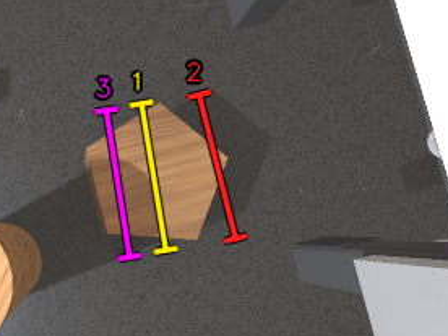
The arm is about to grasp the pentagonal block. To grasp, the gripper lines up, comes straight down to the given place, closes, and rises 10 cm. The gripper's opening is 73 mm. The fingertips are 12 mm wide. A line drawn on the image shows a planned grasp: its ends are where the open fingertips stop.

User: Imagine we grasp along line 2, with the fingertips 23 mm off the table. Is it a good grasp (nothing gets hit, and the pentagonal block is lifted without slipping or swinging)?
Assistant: No
